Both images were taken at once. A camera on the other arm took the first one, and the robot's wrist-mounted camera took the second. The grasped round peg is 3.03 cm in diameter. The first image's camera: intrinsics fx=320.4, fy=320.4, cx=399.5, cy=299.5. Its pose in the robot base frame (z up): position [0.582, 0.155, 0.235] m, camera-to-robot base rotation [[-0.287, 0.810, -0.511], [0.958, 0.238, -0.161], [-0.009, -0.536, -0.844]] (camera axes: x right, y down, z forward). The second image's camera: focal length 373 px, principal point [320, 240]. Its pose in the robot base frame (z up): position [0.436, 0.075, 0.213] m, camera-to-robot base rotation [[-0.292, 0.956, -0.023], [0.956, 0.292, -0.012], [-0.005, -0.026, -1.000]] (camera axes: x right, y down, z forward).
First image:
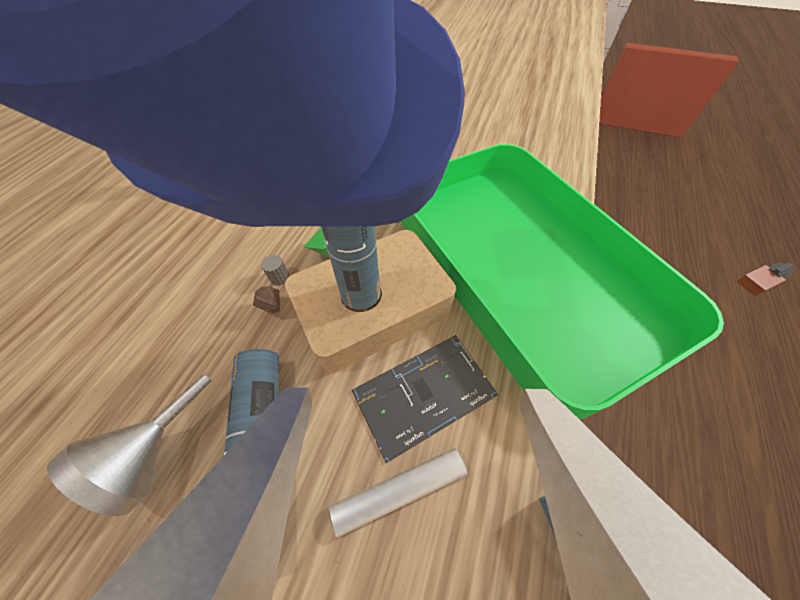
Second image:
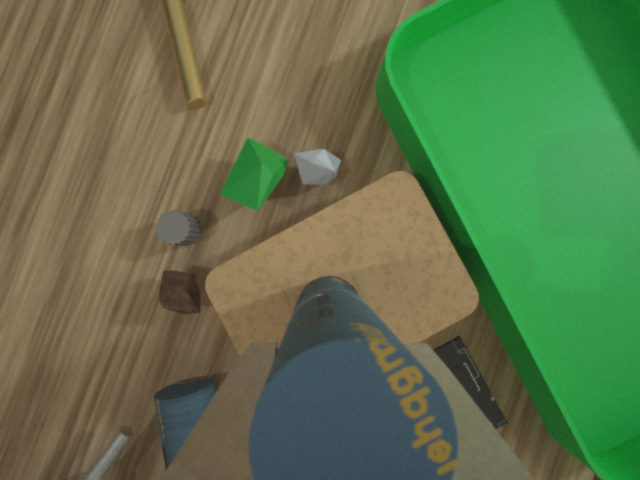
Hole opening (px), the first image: [361, 294]
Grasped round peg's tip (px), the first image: [360, 292]
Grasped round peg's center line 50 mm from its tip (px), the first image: [352, 247]
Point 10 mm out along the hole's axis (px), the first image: [359, 286]
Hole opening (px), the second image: [329, 308]
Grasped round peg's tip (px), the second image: [328, 308]
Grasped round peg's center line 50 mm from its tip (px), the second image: [332, 331]
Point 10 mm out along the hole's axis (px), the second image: [329, 312]
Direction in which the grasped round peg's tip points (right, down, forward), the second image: [-0.01, 0.03, 1.00]
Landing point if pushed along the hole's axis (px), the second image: [328, 307]
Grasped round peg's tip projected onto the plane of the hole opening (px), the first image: [360, 293]
